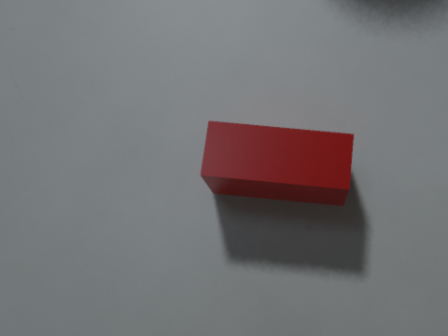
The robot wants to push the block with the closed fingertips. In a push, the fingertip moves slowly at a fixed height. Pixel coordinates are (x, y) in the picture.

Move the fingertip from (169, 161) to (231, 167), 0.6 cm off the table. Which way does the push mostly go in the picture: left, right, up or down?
right

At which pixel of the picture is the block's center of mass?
(279, 165)

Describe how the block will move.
It slides along with almost no turn.
